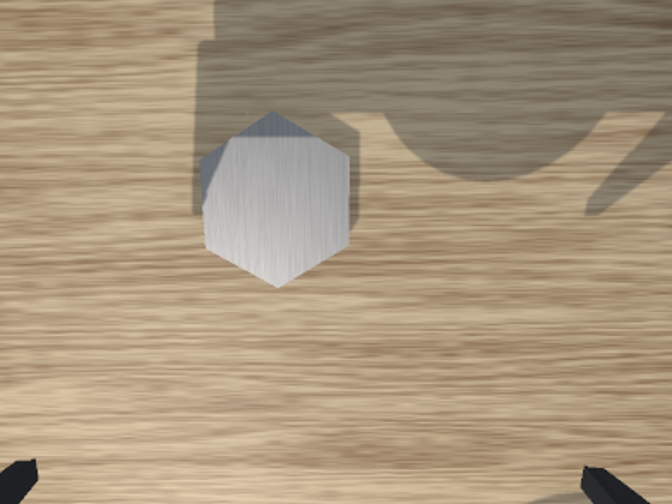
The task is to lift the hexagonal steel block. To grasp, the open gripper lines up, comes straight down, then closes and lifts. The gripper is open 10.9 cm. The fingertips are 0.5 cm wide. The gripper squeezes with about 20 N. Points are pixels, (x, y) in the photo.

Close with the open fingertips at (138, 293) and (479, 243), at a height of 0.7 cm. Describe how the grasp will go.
A finger catches its edge, and pushes it aside.
